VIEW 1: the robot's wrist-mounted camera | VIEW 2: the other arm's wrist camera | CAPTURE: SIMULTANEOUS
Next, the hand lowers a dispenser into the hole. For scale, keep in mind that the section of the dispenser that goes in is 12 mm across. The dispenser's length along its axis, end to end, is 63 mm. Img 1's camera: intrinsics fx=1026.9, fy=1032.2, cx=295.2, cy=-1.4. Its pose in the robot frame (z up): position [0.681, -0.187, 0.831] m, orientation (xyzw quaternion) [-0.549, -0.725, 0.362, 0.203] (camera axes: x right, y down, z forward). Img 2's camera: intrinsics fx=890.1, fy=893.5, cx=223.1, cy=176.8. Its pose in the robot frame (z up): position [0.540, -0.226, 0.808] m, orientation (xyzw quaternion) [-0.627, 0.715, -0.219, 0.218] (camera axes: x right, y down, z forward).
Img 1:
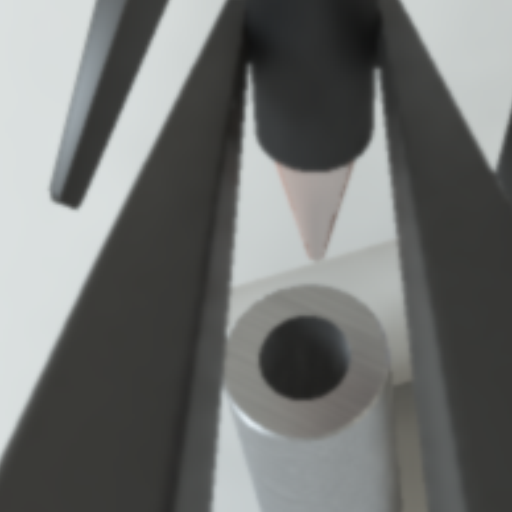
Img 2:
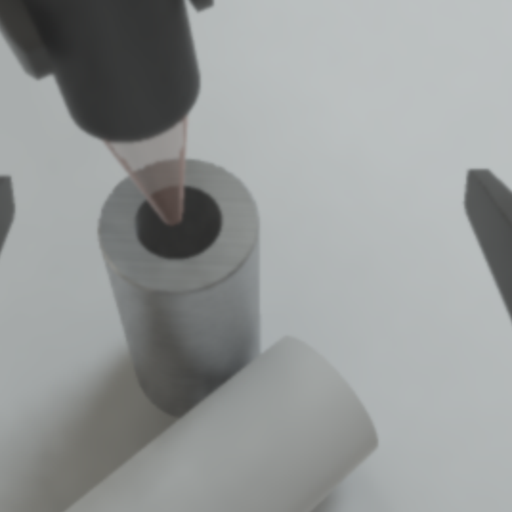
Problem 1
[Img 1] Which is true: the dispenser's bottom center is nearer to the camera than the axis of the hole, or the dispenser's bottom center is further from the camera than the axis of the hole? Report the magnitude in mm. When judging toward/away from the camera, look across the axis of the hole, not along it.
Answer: 7 mm further

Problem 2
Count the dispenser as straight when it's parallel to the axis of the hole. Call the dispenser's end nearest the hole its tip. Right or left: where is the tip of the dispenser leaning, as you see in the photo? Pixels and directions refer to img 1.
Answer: left

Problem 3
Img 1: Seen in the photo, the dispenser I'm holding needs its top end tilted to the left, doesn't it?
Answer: Yes

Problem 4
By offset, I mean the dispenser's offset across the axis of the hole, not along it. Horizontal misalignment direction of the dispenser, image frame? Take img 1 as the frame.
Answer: right

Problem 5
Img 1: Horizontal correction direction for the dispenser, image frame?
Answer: left
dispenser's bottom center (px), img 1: [316, 253]
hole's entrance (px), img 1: [304, 356]
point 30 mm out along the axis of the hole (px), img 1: [280, 228]
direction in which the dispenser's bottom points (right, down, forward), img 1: [0.02, 0.75, 0.66]
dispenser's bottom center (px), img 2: [172, 217]
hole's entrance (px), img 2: [178, 221]
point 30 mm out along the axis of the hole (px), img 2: [159, 85]
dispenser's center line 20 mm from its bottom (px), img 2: [144, 123]
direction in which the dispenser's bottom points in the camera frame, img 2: [0.11, 0.56, 0.82]
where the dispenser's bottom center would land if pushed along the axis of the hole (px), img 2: [180, 269]
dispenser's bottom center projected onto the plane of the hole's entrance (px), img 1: [324, 307]

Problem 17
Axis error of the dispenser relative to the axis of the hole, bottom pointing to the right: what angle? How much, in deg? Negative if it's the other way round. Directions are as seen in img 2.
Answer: 5
